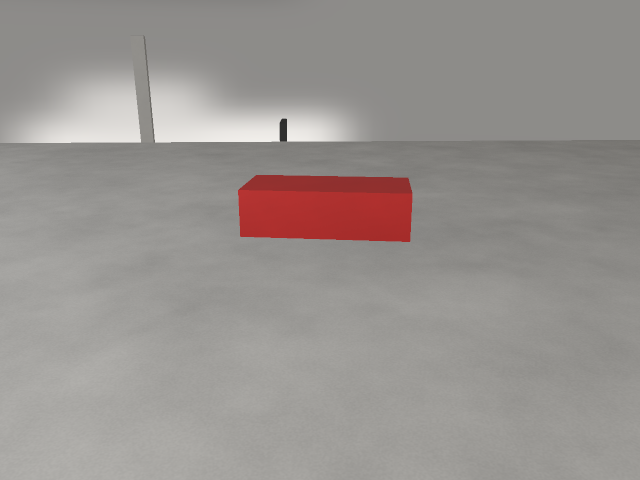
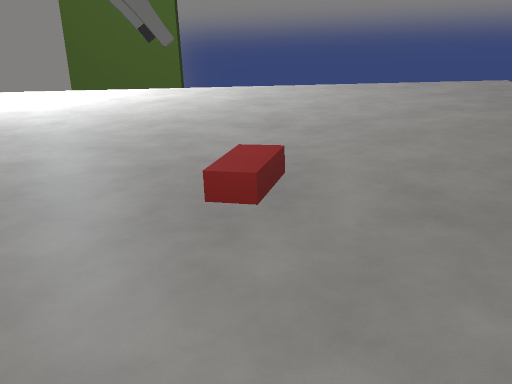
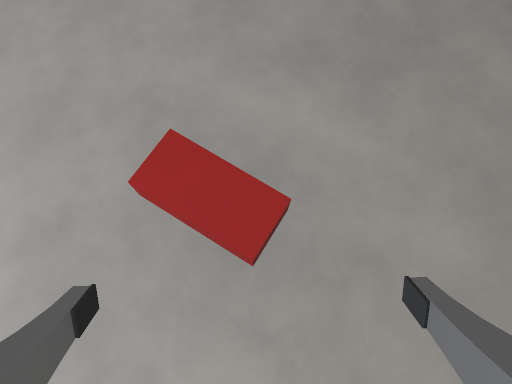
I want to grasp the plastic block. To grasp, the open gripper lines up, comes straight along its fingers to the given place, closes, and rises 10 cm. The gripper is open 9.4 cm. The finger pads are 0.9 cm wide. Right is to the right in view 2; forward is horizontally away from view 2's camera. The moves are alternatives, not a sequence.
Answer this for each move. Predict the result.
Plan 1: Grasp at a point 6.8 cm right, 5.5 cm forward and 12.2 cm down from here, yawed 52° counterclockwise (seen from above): It's held firmly, and lifts cleanly.
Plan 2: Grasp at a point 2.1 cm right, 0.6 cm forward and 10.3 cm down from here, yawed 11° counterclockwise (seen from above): The fingers miss it, and close on air.
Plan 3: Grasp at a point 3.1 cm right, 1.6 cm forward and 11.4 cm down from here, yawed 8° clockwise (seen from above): It slips out as the fingers close.
